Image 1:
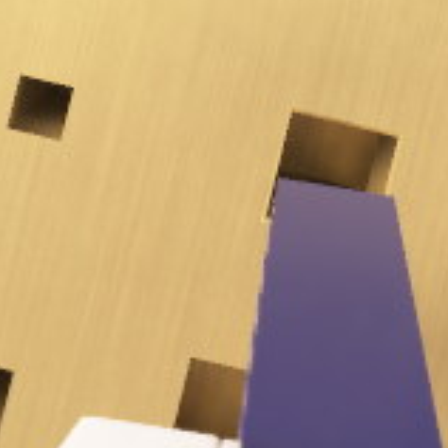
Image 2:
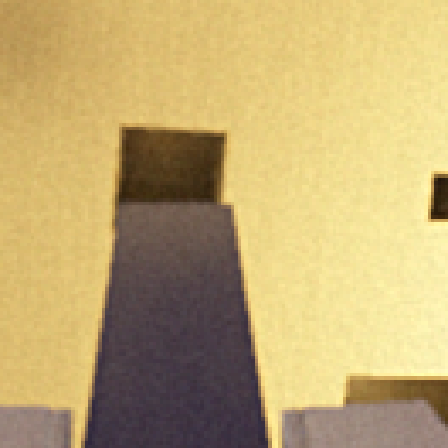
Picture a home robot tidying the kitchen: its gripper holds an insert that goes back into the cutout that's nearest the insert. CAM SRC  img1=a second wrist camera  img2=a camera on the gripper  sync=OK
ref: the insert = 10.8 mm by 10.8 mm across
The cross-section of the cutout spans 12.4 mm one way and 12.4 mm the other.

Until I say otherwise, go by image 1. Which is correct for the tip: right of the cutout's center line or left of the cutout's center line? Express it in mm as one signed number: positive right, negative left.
-0.6
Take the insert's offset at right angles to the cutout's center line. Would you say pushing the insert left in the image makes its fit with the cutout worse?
Yes
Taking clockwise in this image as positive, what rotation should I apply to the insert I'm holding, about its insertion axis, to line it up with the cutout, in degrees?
+5°
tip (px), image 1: [326, 245]
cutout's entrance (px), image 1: [332, 178]
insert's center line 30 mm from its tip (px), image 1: [326, 390]
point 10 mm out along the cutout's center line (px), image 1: [332, 205]
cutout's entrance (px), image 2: [169, 182]
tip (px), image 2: [176, 257]
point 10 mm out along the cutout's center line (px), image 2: [168, 207]
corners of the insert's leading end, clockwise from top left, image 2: [118, 203], [233, 203], [232, 309], [119, 309]
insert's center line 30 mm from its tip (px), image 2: [176, 389]
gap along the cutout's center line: 24.9 mm
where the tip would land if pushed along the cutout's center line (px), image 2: [175, 187]
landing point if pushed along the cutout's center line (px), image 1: [326, 172]
